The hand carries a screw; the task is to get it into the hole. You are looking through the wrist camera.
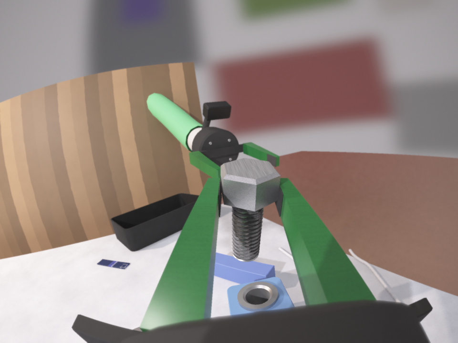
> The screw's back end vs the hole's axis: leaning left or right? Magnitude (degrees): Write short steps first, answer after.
Leading end at (245, 252)
50 mm back along its center line: (248, 193)
If it were straight, that would be at (234, 187)
The difference has a component of 12.1 px right
At about 1.61 px/mm, that's 12.1 / 1.61 = 7.5 mm
Its back end leans asin(7.5 / 50) = 9° that way, so its leading end points left
=> right, 9°
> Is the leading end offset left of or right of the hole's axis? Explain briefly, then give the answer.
Leading end at (245, 252), hole at (257, 294)
Gap along the axis ≈ 43.4 mm
Pushed straight in, it lands at (252, 295)
Its miss has a component of 5.1 px left
Scale that way ≈ 1.22 px/mm
Offset = 5.1 / 1.22 = 4.2 mm
=> left
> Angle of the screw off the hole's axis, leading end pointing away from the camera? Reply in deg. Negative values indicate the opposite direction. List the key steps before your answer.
If it were straight, the screw would be seen about 58° from end-on
It's seen about 45° from end-on
Its back end leans 58 - 45 = 13° towards the camera, so its leading end points away from the camera
=> 13
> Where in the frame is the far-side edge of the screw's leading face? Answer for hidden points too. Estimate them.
(244, 244)
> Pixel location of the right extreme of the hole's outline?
(269, 292)
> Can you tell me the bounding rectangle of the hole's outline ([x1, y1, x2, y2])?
[245, 286, 269, 302]
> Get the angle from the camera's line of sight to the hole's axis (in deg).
46°
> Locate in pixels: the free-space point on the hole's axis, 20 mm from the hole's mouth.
(254, 276)
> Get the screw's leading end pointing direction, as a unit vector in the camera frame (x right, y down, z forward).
[0.00, 0.91, 0.41]
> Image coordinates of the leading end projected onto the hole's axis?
(251, 252)
